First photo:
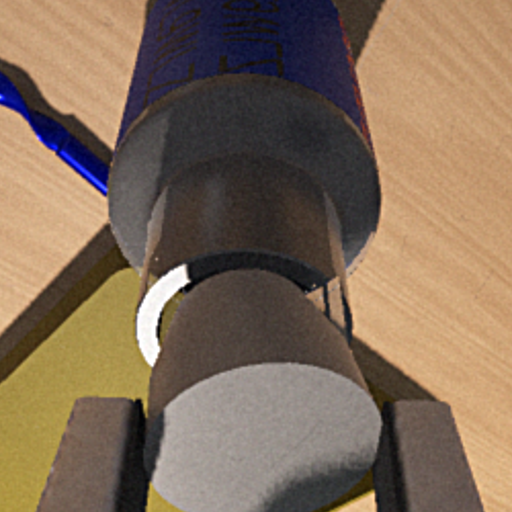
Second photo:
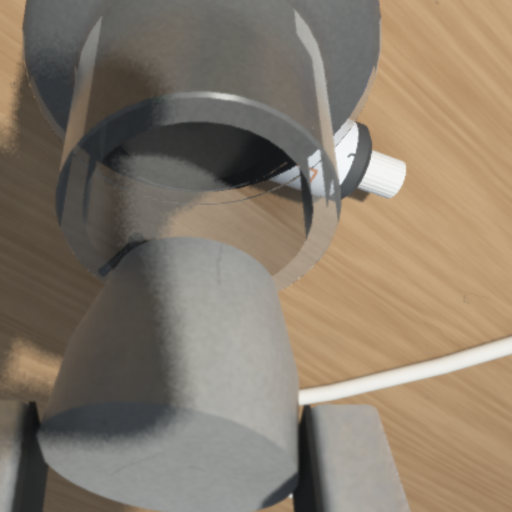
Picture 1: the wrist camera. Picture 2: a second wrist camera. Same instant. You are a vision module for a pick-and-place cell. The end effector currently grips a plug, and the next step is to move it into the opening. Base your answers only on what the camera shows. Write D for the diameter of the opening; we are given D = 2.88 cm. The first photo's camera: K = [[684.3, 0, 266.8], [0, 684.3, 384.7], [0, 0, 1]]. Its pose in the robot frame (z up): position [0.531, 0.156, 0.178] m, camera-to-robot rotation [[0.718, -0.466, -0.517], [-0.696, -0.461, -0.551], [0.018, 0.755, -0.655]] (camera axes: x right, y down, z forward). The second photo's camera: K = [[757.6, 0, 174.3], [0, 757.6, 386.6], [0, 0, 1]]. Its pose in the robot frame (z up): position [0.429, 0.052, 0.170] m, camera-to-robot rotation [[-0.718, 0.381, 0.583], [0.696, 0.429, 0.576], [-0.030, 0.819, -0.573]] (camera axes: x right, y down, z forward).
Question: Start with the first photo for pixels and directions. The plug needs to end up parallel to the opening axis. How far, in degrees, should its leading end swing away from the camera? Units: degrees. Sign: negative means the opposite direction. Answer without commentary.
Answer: -6
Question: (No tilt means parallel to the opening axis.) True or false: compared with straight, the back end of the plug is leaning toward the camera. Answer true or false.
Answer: true
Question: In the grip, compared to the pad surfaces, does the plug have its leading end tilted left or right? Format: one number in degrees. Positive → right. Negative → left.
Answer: -8
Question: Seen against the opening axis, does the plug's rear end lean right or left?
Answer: right
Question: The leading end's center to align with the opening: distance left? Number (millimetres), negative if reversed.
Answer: -0.2
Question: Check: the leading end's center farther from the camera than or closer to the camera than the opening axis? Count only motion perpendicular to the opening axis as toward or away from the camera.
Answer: closer
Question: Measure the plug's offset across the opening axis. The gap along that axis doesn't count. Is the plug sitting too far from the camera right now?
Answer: No
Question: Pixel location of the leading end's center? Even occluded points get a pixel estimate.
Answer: (243,328)
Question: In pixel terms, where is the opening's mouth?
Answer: (244,337)
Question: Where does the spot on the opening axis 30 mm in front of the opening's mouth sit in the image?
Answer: (243,494)
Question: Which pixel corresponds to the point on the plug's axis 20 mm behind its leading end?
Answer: (260,424)
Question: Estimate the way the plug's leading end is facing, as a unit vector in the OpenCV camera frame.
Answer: [-0.14, -0.68, 0.72]
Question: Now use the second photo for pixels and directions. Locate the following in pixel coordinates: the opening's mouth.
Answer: (197,220)
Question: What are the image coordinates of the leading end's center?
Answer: (195,291)
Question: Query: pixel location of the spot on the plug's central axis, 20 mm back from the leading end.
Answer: (172,428)
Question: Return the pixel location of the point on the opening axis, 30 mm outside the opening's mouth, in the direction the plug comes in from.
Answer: (193,422)
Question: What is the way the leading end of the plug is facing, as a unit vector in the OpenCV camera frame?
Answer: [0.15, -0.86, 0.49]
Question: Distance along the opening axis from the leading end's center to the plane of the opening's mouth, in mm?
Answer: 5.4 mm
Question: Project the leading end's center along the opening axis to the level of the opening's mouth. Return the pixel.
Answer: (195,261)
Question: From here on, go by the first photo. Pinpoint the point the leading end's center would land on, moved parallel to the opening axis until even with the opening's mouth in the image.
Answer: (243,303)
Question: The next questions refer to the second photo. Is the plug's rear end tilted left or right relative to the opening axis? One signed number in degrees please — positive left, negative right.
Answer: 7
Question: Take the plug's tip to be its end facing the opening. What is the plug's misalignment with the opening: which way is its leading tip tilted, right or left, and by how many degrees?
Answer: Right, 7 degrees
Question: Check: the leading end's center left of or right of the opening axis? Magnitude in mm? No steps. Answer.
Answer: left, 0.1 mm
